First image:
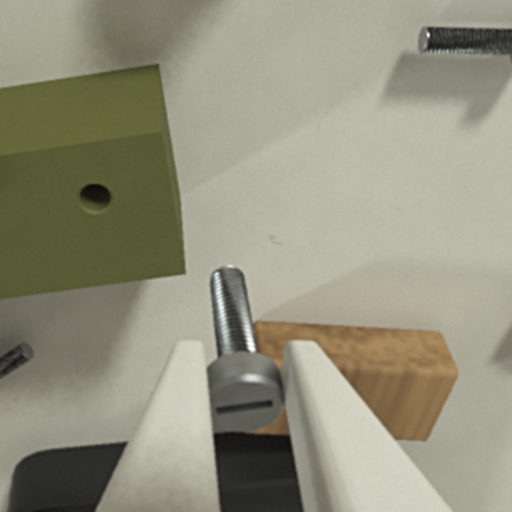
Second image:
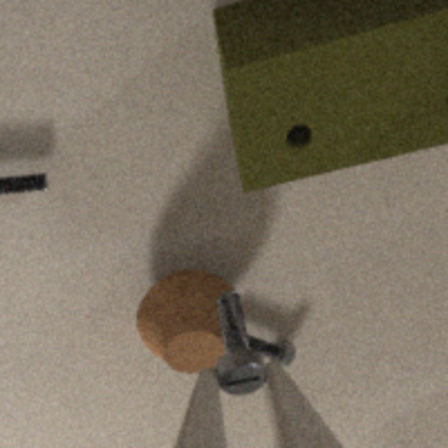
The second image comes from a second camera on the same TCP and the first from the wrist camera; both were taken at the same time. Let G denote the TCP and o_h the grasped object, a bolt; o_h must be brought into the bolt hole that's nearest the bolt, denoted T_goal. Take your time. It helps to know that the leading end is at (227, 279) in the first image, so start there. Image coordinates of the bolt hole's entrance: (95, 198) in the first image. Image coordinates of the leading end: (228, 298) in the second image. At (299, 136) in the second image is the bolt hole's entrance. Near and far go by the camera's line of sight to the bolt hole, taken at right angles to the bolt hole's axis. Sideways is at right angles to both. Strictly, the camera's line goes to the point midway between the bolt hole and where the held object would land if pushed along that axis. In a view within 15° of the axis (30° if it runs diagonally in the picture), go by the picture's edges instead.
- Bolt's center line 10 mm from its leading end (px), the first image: (235, 340)
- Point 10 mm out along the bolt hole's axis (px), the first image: (92, 237)
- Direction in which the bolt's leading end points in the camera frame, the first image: [-0.03, -0.66, 0.75]
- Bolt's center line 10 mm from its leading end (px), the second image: (235, 340)
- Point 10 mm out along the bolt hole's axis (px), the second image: (308, 167)
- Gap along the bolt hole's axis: 31 mm
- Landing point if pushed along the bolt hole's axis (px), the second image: (210, 190)
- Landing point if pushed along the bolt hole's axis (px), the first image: (208, 141)
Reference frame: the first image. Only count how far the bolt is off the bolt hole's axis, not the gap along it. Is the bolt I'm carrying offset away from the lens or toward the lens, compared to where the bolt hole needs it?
It's offset toward the lens.
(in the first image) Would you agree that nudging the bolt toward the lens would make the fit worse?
Yes
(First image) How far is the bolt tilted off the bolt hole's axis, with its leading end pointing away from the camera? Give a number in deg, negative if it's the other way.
0
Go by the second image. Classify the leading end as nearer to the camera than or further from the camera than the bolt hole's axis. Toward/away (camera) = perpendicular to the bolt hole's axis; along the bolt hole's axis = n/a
Further
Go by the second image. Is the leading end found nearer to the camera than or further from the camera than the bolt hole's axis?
Further
